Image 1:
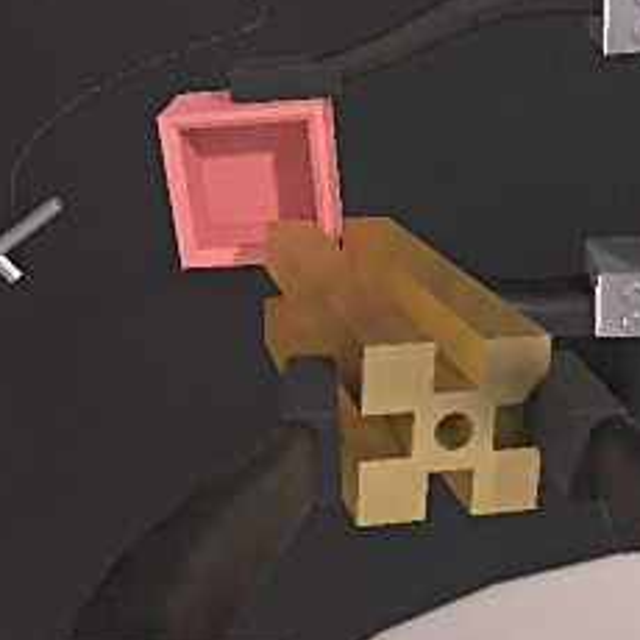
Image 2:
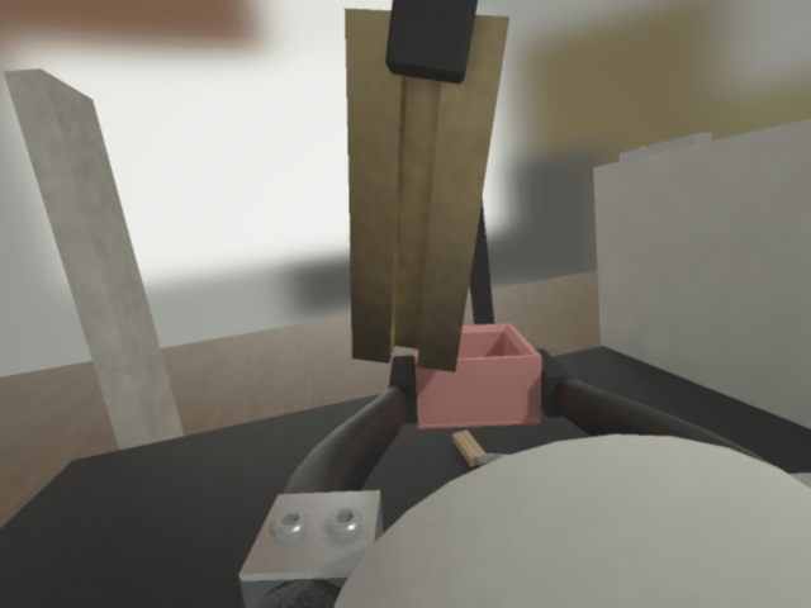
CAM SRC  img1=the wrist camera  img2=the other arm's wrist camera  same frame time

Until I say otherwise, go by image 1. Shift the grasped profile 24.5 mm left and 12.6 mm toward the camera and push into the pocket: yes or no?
No. Tilt the grasped profile's tail end 15.3° left and 13.4° away from the camera, pivoting on its tip. Twist it 7.4° counterclockwise, as seen from its tail end. Then make that move, and push it straight in.
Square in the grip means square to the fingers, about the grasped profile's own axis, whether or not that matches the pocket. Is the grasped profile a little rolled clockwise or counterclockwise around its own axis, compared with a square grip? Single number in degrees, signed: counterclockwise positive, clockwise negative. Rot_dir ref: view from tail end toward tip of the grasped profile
-2.5
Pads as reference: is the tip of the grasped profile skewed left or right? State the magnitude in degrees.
left, 12.8°
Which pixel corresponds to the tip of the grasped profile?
(325, 279)
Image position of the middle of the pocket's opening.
(248, 190)
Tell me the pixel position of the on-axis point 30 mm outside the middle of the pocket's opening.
(226, 236)
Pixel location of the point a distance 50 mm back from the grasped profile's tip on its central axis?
(389, 354)
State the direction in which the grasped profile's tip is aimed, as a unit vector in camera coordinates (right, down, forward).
[-0.19, -0.26, 0.95]
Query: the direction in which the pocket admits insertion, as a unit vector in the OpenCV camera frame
[0.13, -0.39, 0.91]
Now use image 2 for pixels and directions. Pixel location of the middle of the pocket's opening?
(469, 340)
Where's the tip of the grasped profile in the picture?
(409, 335)
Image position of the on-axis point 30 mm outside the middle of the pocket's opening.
(467, 257)
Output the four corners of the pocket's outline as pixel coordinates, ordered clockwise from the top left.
(423, 330), (503, 326), (525, 353), (426, 357)
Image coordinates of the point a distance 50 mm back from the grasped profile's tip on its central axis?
(421, 175)
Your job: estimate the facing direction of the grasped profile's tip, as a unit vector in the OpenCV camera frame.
[-0.05, 0.85, 0.53]
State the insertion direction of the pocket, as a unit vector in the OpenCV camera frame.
[0.05, 0.97, 0.22]
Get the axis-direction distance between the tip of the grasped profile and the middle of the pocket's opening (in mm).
8.5 mm
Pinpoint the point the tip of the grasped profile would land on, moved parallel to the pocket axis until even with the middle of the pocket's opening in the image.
(411, 360)
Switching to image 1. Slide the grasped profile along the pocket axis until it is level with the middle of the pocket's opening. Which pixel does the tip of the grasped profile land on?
(328, 264)
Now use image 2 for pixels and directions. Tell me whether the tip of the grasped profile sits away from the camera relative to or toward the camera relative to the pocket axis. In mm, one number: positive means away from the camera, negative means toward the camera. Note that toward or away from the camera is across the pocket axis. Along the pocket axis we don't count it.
-19.1
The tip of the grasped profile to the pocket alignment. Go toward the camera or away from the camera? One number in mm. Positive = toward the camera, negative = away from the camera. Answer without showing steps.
-19.1
